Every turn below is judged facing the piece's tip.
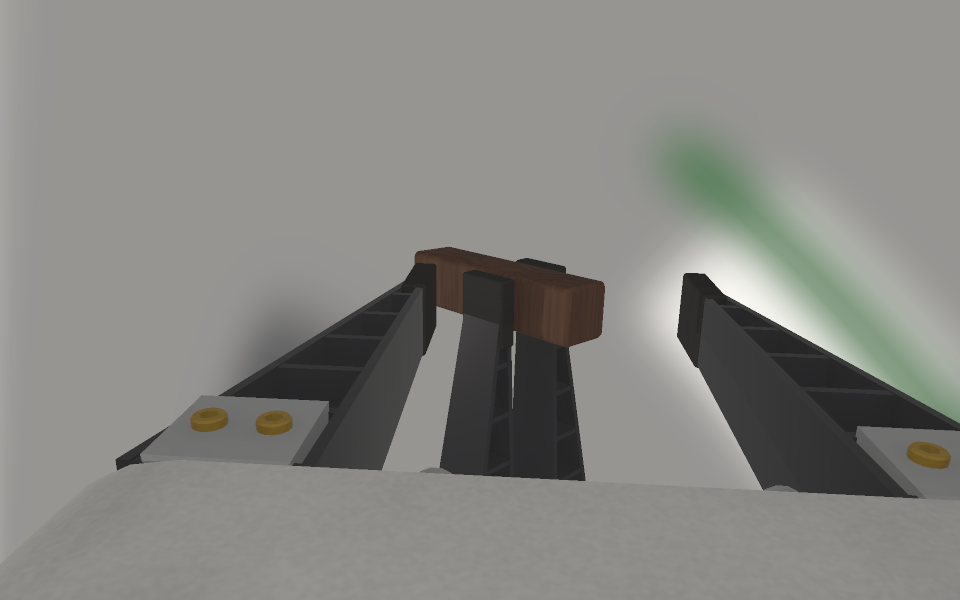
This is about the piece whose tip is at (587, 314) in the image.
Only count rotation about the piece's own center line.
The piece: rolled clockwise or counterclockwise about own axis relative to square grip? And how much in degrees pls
2 degrees clockwise
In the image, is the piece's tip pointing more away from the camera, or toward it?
toward
